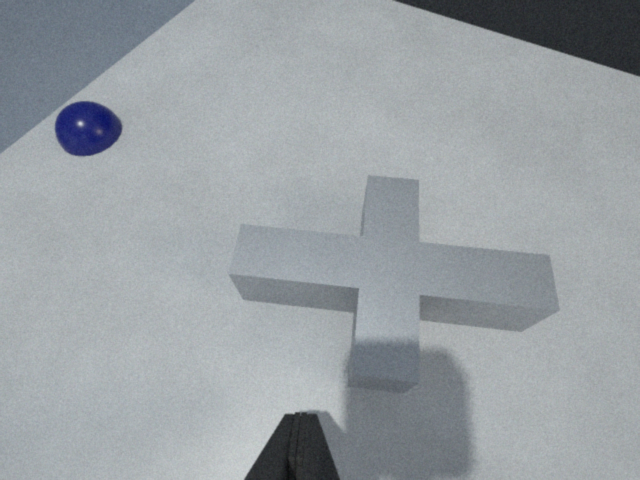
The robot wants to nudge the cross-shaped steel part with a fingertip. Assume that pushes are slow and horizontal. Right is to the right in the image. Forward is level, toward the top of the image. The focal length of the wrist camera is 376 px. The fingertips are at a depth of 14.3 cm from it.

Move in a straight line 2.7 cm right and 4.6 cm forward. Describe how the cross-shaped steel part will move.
It slides, and turns counterclockwise by about 15° (seen from above).
